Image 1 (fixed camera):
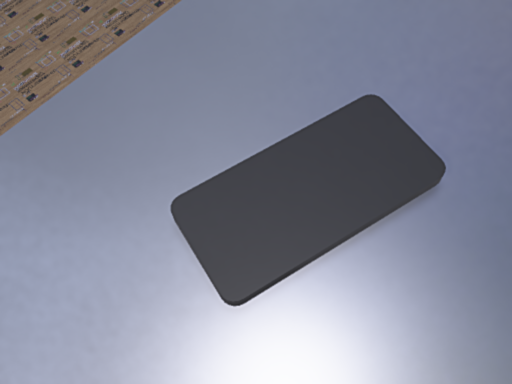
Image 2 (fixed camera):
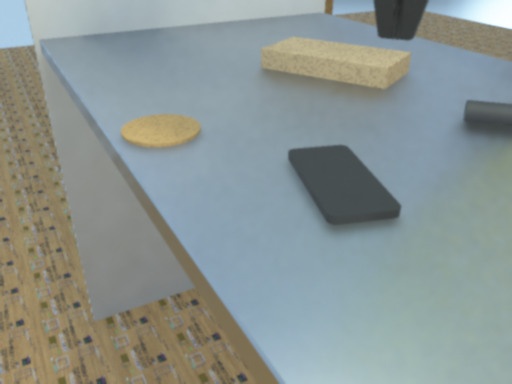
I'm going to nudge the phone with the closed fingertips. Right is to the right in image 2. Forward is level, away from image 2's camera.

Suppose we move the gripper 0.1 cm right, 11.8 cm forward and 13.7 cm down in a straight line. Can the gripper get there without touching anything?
Yes
